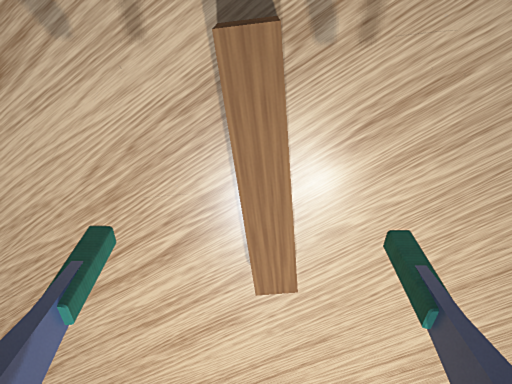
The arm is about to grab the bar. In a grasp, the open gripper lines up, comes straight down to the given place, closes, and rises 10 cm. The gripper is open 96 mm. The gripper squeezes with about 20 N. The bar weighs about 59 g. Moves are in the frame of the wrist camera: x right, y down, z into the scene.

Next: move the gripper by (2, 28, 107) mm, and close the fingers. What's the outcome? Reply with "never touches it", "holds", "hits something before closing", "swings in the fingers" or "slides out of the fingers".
holds

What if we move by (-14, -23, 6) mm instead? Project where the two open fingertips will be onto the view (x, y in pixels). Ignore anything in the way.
(84, 170) and (340, 174)

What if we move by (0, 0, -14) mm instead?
(96, 240) and (401, 244)
